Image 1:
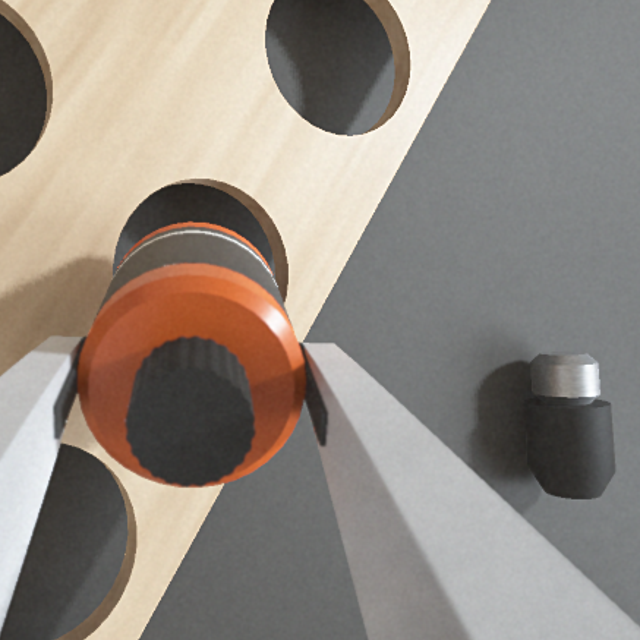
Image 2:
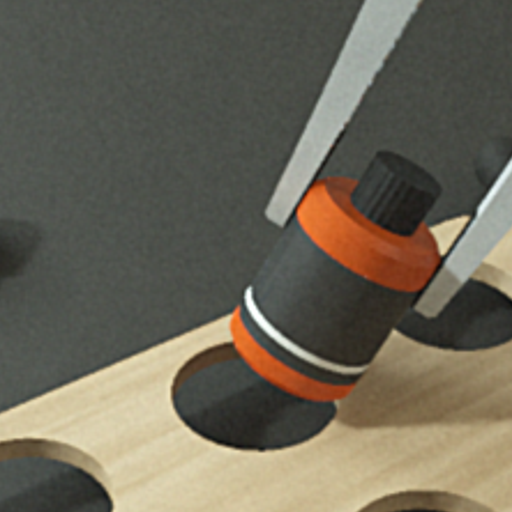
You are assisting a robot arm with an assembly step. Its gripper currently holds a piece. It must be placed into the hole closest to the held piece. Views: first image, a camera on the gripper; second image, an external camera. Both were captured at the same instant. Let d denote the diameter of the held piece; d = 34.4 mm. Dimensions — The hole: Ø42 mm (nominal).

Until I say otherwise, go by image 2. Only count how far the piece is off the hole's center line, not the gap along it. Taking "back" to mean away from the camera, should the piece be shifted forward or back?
forward

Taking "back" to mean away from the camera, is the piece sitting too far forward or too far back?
too far back

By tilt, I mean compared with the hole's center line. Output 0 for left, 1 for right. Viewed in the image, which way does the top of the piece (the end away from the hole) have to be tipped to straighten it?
0

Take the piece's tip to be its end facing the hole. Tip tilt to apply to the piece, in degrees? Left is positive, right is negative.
-26.2°

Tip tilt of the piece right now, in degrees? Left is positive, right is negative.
+26.2°

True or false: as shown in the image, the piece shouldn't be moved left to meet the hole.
False

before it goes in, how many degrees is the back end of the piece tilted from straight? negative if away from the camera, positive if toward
-11.7°
